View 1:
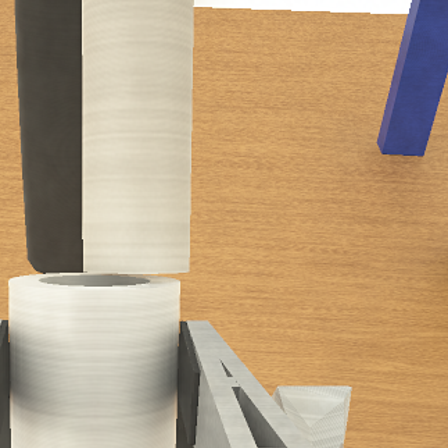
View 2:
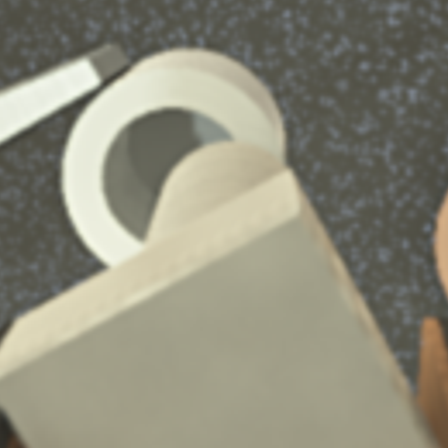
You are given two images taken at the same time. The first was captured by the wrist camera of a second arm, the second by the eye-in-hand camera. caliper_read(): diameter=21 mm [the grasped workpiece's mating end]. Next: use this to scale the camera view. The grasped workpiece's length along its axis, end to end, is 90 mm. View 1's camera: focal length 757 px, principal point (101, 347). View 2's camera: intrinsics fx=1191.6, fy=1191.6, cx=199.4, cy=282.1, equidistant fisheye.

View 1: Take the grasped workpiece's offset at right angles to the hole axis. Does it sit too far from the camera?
Yes.
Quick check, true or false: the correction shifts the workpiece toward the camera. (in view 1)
True
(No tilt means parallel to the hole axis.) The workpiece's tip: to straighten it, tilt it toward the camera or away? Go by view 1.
Away, by 2°.
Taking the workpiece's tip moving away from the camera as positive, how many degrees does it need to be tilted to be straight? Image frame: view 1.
2°
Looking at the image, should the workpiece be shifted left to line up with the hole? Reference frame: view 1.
Yes
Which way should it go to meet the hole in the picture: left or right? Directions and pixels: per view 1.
Left
